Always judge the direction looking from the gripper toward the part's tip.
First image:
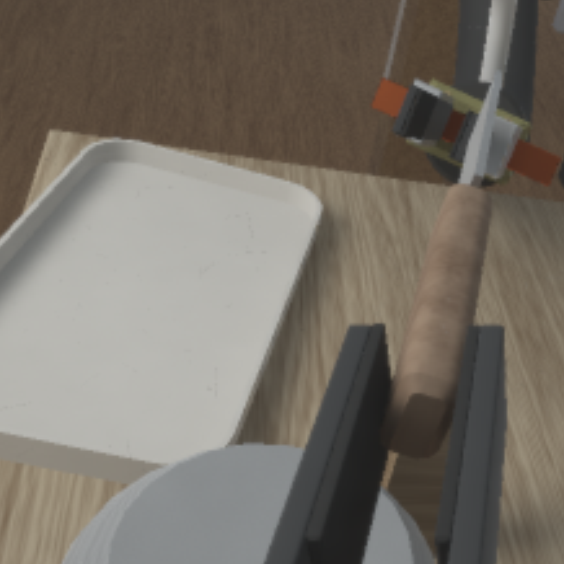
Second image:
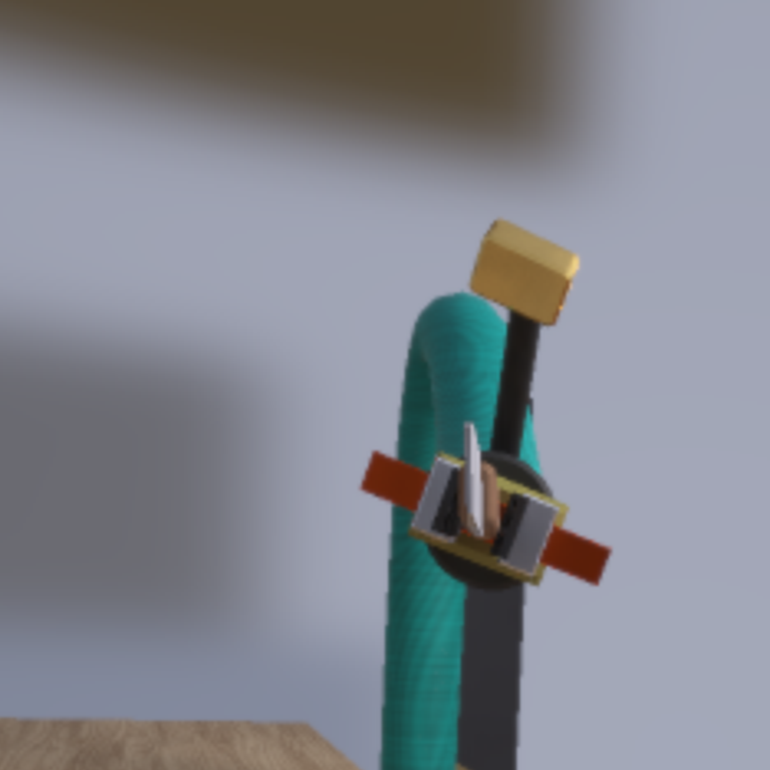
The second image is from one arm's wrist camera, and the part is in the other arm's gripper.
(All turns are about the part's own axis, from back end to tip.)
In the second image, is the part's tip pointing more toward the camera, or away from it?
toward

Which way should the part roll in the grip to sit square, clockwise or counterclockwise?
counterclockwise

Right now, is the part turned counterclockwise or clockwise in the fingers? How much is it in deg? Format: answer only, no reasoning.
22° clockwise
